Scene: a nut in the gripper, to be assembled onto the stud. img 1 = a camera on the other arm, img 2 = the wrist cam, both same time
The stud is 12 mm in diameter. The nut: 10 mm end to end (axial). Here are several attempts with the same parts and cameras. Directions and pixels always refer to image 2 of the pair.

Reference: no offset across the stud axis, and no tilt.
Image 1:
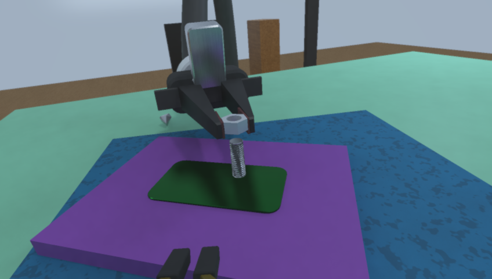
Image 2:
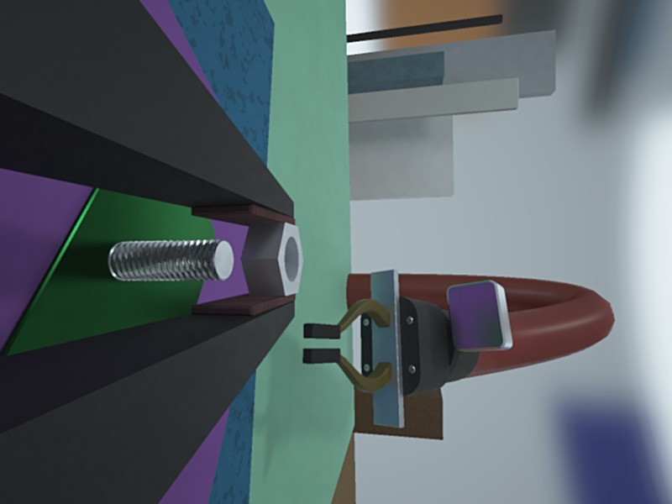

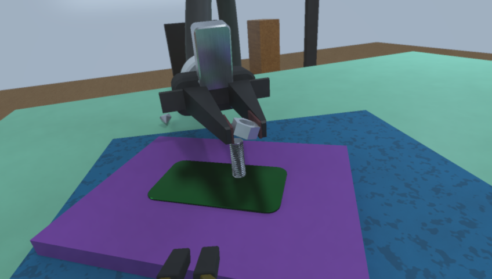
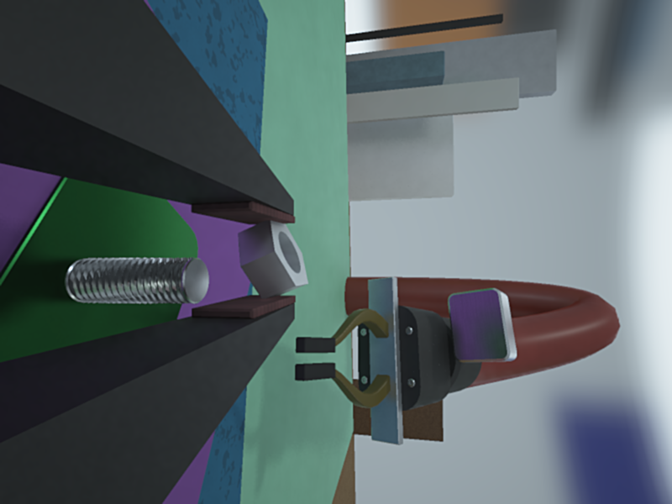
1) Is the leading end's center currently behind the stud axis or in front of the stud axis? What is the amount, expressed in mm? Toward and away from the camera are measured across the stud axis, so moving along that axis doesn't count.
behind, 13.1 mm
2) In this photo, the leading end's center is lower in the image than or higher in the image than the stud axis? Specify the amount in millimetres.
higher, 3.7 mm
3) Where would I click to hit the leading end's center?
(258, 266)
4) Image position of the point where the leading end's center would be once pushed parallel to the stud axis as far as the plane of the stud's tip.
(223, 266)
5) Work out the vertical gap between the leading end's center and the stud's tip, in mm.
10.6 mm

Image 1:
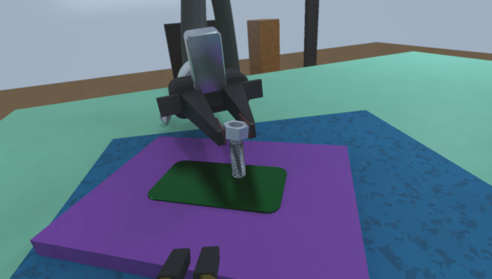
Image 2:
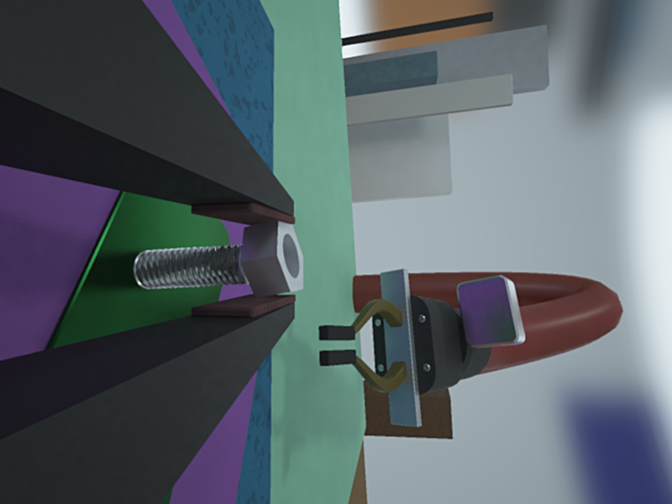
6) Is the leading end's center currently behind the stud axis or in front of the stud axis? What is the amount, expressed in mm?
in front, 2.1 mm
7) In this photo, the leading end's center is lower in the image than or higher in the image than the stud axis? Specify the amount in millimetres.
higher, 0.3 mm
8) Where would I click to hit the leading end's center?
(257, 262)
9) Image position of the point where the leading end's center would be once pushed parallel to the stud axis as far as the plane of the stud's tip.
(245, 263)
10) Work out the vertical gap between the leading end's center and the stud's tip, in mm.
3.5 mm

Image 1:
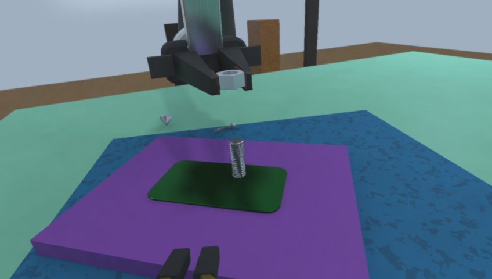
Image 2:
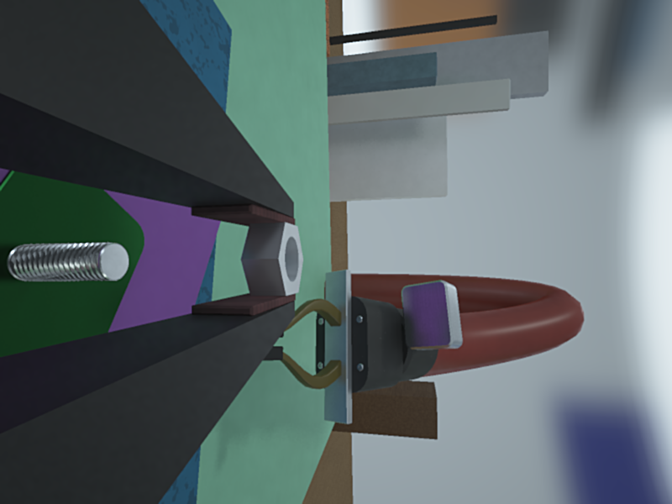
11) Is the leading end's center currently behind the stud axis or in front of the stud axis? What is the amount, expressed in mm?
in front, 0.2 mm
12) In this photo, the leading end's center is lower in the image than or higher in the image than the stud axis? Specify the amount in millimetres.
higher, 0.1 mm
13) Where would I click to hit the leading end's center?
(257, 259)
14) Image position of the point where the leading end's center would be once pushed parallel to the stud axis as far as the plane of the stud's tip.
(114, 261)
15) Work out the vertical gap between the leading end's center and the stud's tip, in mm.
46.5 mm

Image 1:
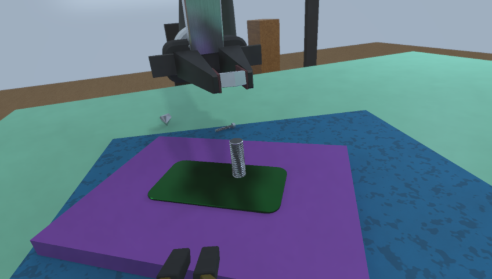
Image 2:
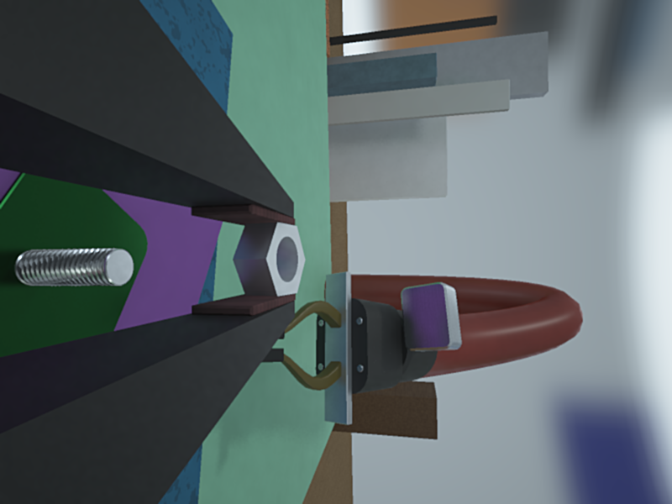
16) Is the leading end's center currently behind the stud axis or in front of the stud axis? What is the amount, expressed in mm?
in front, 2.3 mm
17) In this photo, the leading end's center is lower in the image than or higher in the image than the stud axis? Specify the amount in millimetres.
higher, 1.8 mm
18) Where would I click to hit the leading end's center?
(255, 259)
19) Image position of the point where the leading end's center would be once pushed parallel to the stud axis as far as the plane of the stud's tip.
(114, 261)
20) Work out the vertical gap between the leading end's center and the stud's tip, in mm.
46.2 mm
